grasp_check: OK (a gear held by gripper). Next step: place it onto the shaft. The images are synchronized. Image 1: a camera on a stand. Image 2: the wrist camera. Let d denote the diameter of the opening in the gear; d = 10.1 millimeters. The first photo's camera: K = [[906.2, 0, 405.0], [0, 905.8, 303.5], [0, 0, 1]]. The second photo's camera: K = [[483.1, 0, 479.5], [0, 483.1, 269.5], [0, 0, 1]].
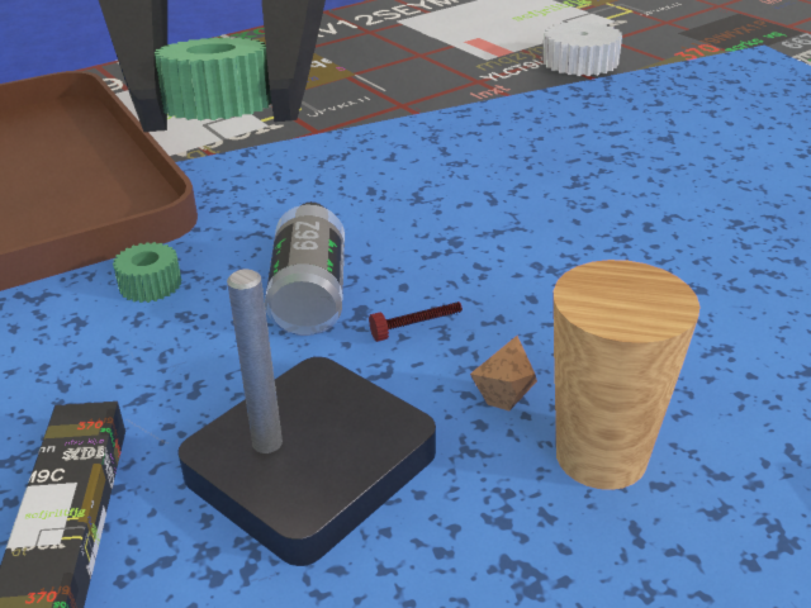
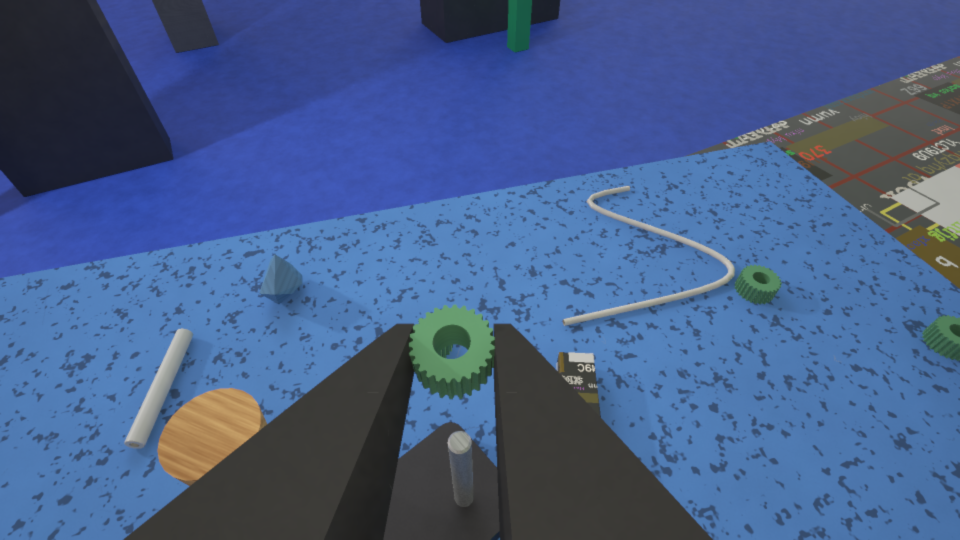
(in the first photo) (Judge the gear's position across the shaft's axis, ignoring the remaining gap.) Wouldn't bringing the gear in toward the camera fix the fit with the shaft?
No
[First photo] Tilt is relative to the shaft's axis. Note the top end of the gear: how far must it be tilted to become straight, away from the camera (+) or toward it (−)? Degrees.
-8°
